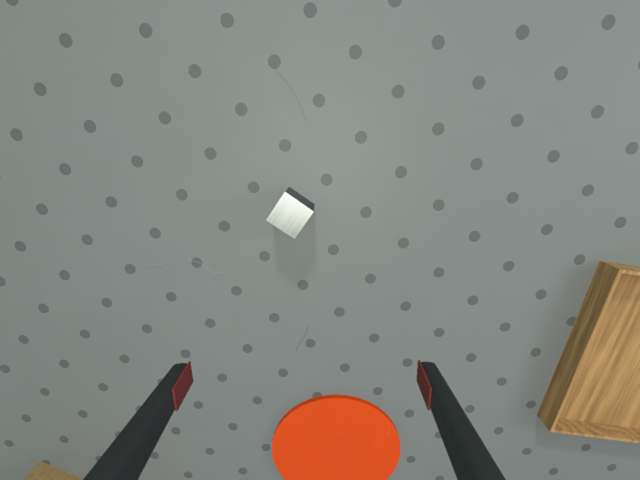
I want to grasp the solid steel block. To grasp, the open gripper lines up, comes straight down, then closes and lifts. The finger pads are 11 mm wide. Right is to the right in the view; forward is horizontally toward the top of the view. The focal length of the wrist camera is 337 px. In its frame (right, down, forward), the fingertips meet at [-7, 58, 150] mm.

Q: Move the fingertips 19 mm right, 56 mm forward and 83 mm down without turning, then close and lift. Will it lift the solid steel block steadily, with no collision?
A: Yes
